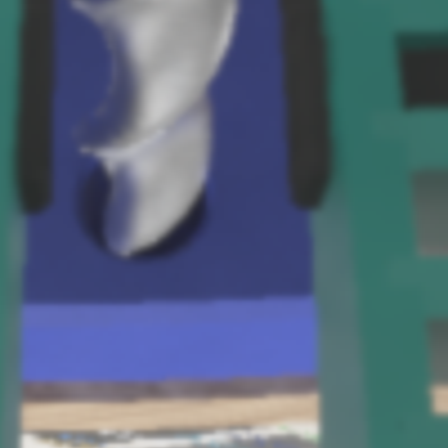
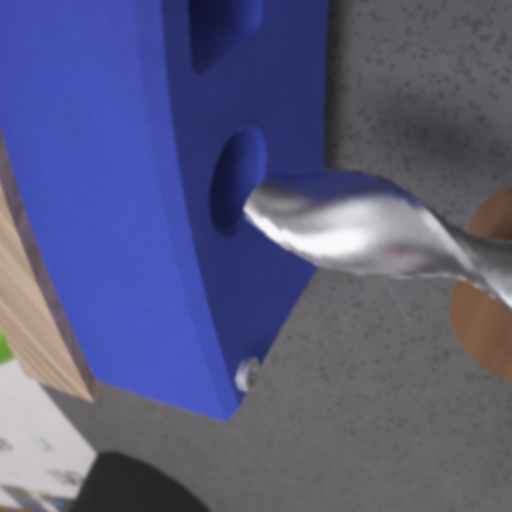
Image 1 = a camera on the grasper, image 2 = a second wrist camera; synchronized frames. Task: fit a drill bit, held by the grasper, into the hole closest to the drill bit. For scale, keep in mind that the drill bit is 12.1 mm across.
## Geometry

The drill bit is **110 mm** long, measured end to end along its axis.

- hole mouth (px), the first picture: [144, 197]
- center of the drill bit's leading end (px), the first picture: [139, 198]
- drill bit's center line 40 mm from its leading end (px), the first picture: [149, 40]
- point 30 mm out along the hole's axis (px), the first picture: [122, 91]
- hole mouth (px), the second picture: [239, 181]
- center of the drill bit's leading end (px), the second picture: [268, 196]
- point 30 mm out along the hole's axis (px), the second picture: [459, 230]
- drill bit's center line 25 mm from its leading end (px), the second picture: [456, 252]
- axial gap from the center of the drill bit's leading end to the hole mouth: 5.4 mm
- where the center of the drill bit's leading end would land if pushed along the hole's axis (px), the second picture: [232, 188]
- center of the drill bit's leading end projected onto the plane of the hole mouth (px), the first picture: [143, 214]

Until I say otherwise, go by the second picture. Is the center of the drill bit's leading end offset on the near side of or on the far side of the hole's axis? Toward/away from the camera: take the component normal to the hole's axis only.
near side

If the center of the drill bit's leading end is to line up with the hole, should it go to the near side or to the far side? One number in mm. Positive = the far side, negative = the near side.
1.4

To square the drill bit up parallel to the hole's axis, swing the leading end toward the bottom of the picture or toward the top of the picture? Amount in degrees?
down, 3°

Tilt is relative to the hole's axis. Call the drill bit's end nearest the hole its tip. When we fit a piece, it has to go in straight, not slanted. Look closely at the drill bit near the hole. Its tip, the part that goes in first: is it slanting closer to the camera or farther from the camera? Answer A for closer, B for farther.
A

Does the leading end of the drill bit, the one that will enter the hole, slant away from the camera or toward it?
toward
